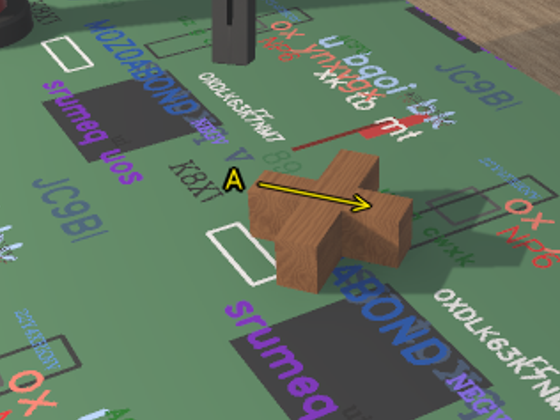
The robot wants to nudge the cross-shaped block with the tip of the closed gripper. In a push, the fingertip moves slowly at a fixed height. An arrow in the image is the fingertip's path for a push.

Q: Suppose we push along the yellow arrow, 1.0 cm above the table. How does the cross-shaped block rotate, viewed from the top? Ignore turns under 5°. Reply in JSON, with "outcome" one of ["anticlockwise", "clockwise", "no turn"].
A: {"outcome": "clockwise"}
